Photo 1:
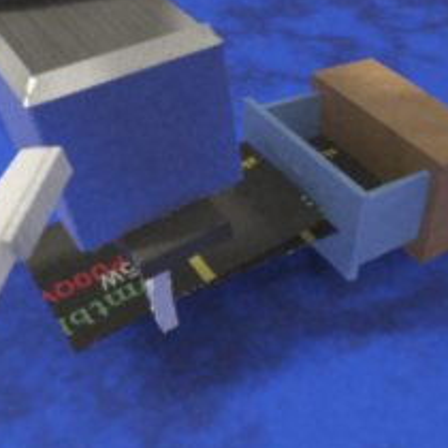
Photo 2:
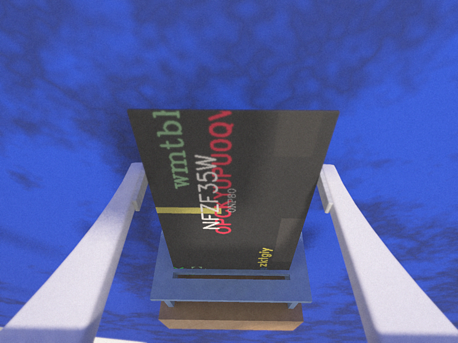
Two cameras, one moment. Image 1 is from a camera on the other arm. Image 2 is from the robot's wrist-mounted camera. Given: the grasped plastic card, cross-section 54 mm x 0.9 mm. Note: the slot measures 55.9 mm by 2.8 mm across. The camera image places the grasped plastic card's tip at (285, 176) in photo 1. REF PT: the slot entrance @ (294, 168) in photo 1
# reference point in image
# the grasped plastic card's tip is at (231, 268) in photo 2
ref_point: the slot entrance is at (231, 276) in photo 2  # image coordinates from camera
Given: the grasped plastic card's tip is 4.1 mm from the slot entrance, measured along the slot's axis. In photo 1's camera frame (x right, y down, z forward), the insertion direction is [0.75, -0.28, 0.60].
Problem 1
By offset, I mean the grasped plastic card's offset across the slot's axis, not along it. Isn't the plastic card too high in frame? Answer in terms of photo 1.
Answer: No
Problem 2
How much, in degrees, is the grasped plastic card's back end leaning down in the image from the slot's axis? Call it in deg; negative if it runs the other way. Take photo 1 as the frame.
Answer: 6
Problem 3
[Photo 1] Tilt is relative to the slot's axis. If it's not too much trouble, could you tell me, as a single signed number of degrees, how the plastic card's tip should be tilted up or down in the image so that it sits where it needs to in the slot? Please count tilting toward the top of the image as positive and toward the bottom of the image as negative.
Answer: -6°
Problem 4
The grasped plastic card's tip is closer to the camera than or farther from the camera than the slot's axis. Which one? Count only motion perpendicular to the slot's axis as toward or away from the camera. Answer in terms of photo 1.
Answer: farther
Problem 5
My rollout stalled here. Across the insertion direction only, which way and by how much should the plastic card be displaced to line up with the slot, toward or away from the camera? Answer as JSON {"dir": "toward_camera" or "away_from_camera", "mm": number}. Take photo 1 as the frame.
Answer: {"dir": "toward_camera", "mm": 1.5}
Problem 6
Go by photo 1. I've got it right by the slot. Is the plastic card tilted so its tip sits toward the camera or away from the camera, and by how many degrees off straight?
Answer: Tip toward the camera, 6°
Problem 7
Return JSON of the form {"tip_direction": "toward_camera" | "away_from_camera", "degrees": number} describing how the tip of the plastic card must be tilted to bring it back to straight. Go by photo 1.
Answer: {"tip_direction": "away_from_camera", "degrees": 6}
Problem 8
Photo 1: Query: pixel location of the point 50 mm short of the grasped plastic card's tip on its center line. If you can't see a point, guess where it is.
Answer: (155, 238)
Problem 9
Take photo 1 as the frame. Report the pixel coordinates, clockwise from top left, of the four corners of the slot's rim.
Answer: (254, 129), (342, 205), (341, 212), (254, 135)
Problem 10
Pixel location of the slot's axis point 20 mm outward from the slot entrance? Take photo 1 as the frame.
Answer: (246, 184)
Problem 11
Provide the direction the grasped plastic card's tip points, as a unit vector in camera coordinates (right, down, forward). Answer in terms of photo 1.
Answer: [0.76, -0.40, 0.51]
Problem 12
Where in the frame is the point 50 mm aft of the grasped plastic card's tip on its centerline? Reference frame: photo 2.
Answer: (232, 200)
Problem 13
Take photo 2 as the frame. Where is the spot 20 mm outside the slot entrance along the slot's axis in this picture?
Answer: (231, 261)
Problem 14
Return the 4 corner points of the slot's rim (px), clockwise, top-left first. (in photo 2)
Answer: (173, 272), (289, 273), (290, 279), (172, 278)
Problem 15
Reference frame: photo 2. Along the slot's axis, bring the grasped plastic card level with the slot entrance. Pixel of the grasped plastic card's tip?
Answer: (231, 271)
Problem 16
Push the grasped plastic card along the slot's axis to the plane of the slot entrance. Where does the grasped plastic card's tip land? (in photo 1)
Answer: (294, 173)
